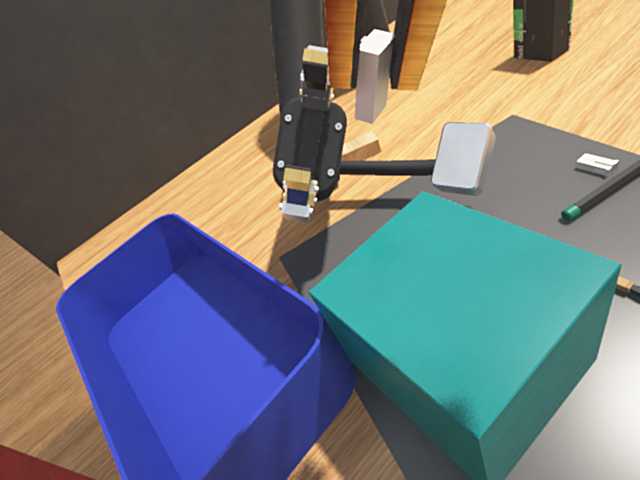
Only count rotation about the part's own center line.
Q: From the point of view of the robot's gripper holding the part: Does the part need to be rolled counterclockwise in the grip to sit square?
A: yes
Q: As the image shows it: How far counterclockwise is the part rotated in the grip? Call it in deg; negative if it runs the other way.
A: -26.4
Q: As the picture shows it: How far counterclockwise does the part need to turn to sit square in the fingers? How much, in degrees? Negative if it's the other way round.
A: 26.4
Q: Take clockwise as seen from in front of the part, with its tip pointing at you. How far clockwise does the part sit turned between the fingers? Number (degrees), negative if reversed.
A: -26.4
